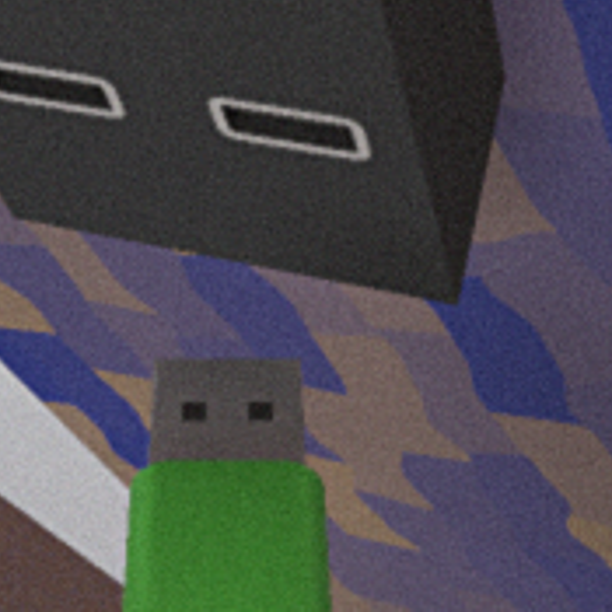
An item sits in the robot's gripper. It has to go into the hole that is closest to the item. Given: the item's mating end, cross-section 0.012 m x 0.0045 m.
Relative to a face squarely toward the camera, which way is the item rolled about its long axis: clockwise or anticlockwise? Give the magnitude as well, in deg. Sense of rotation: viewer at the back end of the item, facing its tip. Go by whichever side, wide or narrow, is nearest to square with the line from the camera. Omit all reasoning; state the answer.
0°

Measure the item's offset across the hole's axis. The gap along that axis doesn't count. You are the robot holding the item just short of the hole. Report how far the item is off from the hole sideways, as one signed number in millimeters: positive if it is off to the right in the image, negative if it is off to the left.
+0.8 mm

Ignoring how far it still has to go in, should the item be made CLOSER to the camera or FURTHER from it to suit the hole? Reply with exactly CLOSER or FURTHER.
FURTHER

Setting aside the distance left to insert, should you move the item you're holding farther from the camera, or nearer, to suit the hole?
Farther

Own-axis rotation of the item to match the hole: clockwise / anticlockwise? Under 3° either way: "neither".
Anticlockwise

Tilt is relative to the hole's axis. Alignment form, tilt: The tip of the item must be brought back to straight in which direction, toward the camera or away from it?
The tip must be brought back 27° toward the camera.

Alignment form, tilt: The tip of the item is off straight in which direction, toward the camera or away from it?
The tip is off straight by 27° away from the camera.
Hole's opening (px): x=289, y=128
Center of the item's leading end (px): x=227, y=376
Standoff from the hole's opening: 24.2 mm
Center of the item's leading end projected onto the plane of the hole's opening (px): x=302, y=113
